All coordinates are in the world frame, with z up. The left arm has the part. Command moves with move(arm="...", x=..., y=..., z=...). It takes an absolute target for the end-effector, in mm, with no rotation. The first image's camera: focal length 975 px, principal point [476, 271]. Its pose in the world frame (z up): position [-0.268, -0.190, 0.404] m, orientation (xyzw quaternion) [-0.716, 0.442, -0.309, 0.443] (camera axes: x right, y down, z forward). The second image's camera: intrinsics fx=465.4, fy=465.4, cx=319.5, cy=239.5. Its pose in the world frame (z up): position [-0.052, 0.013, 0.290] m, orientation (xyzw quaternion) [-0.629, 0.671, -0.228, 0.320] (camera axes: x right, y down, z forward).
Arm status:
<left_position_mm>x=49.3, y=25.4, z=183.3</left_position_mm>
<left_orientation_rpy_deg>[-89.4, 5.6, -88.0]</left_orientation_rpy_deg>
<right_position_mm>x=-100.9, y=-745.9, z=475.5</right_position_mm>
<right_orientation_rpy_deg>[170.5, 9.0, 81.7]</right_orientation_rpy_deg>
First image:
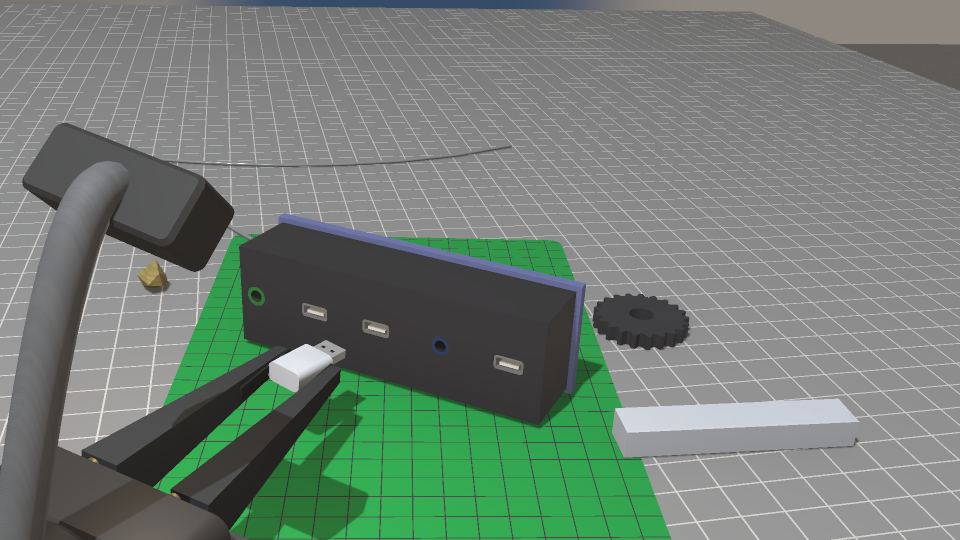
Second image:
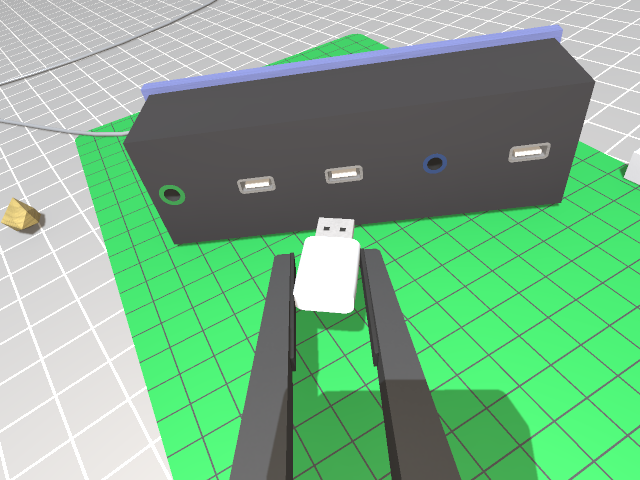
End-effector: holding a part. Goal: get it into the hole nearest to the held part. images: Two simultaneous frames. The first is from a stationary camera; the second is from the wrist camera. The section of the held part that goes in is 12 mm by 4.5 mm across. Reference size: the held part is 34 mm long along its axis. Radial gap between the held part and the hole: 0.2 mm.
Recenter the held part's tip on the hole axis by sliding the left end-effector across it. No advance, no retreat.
move(arm="left", x=49.3, y=22.0, z=180.6)

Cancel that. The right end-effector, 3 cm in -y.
move(arm="right", x=-100.9, y=-775.9, z=475.5)
